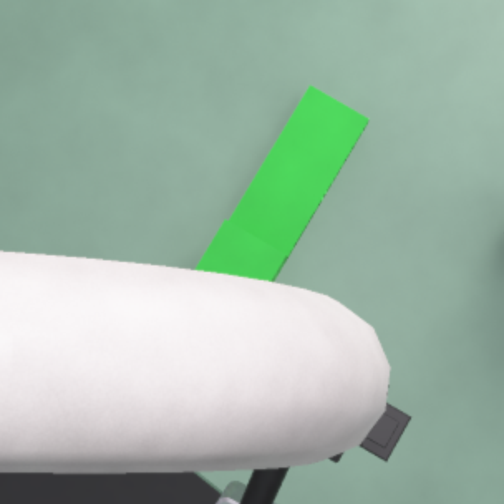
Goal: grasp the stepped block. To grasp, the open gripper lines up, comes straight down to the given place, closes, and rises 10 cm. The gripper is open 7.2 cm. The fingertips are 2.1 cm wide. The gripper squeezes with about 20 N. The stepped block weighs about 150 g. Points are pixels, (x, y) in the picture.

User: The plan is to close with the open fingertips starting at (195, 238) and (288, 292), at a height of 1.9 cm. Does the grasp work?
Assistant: Yes.
